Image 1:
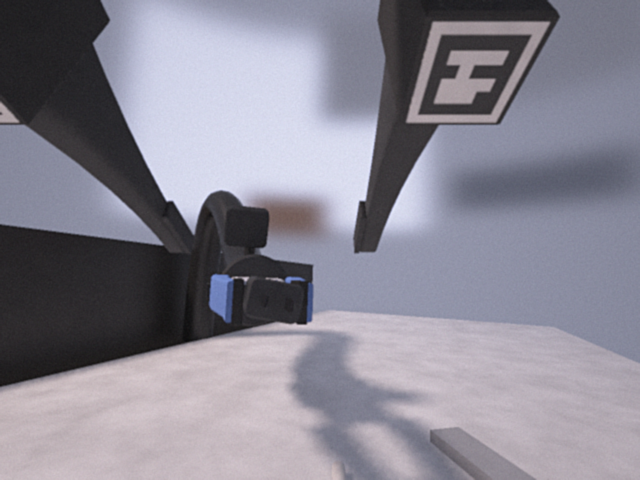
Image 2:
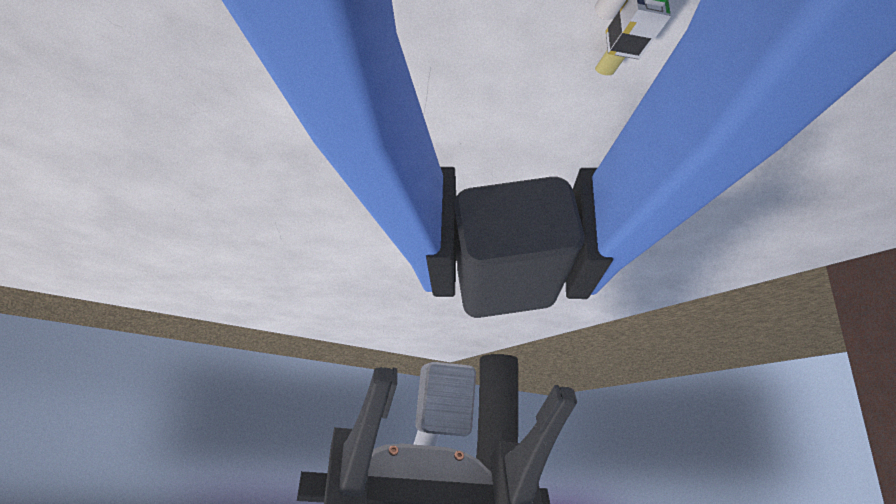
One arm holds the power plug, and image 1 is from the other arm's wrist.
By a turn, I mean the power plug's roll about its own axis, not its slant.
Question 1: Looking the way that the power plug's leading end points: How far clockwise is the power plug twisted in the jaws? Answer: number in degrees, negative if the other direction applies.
-10

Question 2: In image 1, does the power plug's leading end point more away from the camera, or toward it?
toward

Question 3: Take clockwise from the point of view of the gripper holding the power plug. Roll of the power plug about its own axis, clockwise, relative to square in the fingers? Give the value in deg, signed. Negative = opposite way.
-10

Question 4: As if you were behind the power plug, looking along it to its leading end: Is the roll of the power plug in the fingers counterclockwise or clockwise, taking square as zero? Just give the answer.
counterclockwise

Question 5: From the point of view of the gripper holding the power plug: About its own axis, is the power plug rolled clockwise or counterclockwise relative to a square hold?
counterclockwise
